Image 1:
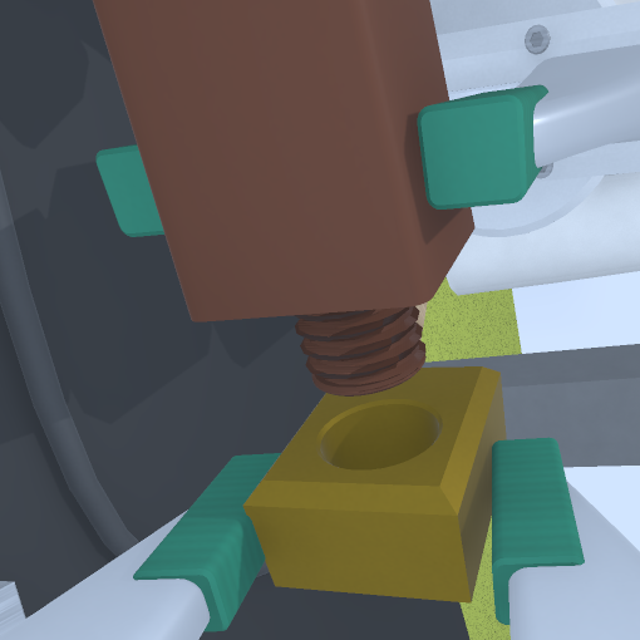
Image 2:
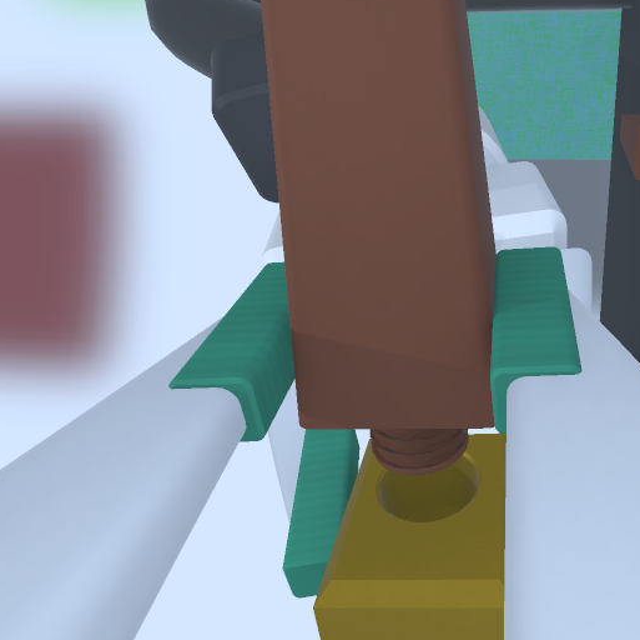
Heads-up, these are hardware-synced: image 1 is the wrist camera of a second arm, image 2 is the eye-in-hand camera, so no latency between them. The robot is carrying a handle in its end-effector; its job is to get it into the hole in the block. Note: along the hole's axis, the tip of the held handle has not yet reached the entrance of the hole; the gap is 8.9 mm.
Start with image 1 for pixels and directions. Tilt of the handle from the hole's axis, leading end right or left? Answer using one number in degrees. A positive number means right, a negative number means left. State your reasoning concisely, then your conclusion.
Leading end at (369, 368)
30 mm back along its center line: (308, 120)
If it were straight, that would be at (314, 119)
The difference has a component of 6.9 px left
At about 9.37 px/mm, that's 6.9 / 9.37 = 0.7 mm
Its tail end leans asin(0.7 / 30) = 1° that way, so its leading end points right
Final answer: 1
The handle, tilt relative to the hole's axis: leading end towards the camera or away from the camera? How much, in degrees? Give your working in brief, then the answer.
Leading end at (369, 368)
30 mm back along its center line: (308, 120)
If it were straight, that would be at (314, 119)
The difference has a component of 0.2 px away from the camera
At about 0.78 px/mm, that's 0.2 / 0.78 = 0.3 mm
Its tail end leans asin(0.3 / 30) = 1° that way, so its leading end points towards the camera
Final answer: towards, 1°
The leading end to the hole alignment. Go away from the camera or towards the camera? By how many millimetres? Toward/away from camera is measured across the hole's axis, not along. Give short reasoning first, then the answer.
Image 1: leading end at (369, 368), hole at (379, 431)
Image 2: leading end at (421, 443), hole at (428, 480)
Let g be the gap along the axis, d the offset away from image 1's camera, and s the offset to the right in image 1
s ≈ 0.6 mm
In image 1 it looks 8.4 mm out along the axis: 0.86 g + 0.52 d = 8.4
In image 2 it looks 5.7 mm out along the axis: 0.75 g - 0.65 d - 0.13 s = 5.7
Solving: g = 8.9 mm, d = 1.4 mm
Final answer: towards, 1.4 mm
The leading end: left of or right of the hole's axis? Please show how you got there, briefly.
Leading end at (369, 368), hole at (379, 431)
Gap along the axis ≈ 8.9 mm
Pushed straight in, it lands at (382, 425)
Its miss has a component of 4.6 px right
Scale that way ≈ 7.13 px/mm
Offset = 4.6 / 7.13 = 0.6 mm
Final answer: right
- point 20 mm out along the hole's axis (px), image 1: (348, 294)
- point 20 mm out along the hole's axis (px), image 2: (414, 379)
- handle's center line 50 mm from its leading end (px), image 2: (388, 136)
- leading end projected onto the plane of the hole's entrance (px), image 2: (427, 487)
